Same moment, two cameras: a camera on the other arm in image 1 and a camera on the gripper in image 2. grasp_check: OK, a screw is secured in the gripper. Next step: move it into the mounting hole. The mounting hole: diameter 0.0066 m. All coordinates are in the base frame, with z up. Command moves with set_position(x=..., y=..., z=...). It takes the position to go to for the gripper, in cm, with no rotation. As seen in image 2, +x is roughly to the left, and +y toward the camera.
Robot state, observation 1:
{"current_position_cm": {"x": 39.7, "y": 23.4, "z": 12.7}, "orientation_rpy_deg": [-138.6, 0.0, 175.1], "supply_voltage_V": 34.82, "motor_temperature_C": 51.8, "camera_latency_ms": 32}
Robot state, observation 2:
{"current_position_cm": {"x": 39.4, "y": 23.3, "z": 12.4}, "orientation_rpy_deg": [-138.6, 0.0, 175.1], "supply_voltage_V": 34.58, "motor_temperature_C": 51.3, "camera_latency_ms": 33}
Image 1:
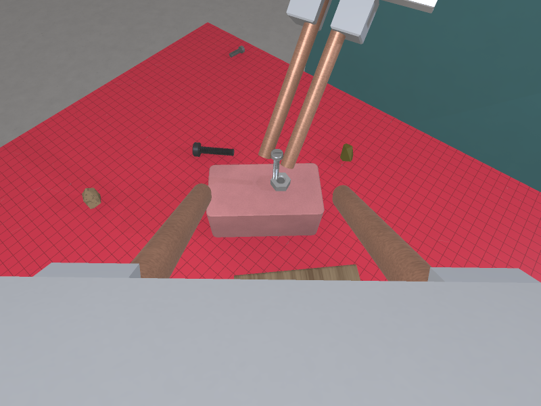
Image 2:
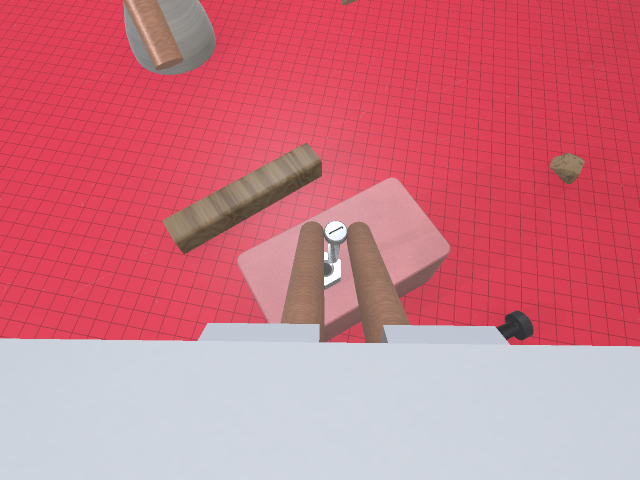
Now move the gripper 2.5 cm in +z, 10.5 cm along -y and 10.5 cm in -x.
set_position(x=28.9, y=12.8, z=14.9)
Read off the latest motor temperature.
51.3 C
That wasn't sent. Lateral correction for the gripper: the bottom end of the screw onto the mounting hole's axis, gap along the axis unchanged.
set_position(x=39.8, y=23.6, z=12.4)
